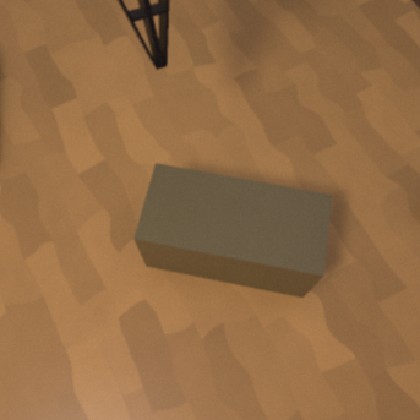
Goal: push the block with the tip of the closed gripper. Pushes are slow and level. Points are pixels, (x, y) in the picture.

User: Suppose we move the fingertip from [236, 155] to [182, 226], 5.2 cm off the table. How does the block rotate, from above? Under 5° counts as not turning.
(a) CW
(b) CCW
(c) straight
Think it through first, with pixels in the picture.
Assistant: In the picture, it goes mostly down.
The center of mass is at [232, 233]. Projected to the push's height, it's at [233, 225].
The push's line passes left of the center of mass.
Pushing down, left of the center of mass, turns it counterclockwise.
Answer: b
